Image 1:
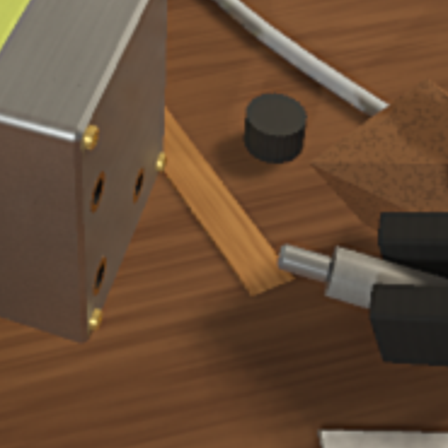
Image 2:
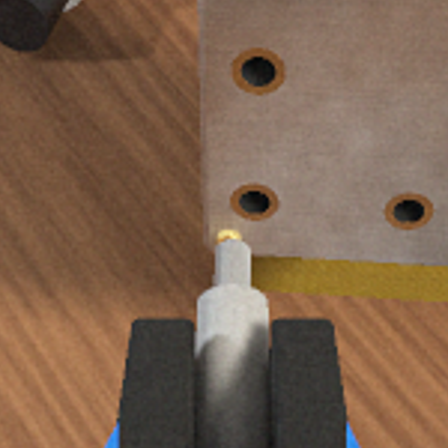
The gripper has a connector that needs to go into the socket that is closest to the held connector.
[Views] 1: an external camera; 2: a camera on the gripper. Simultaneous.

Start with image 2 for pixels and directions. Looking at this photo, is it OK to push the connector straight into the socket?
No. Tilt the connector's tail end 5° to the left and 7° nearer to the camera, pivoting on its leading end. Move the connector 1.0 mm to the right and 2.7 mm nearer to the camera. Then guide it straight in.

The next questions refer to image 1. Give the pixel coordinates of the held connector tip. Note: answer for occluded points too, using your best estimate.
[279, 255]

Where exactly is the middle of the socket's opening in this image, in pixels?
[97, 191]

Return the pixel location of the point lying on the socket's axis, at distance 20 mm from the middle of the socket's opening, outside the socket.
[184, 216]

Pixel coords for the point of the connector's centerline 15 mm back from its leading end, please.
[350, 276]

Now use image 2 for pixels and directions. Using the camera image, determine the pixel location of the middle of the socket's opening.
[258, 71]

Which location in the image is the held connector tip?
[232, 246]

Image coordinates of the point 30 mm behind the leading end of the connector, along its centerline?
[232, 417]

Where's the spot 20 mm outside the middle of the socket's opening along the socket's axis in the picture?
[250, 144]

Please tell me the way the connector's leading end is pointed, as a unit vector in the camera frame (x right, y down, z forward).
[0.00, -0.86, 0.52]

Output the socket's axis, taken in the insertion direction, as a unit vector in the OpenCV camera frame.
[0.08, -0.78, 0.62]

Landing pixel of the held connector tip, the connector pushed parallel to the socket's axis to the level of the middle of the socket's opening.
[251, 83]

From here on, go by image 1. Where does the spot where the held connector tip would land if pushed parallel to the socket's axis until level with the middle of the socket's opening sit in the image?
[96, 203]

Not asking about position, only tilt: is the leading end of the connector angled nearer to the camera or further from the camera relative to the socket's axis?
Nearer

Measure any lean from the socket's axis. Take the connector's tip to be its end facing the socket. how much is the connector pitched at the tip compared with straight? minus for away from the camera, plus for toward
+8°
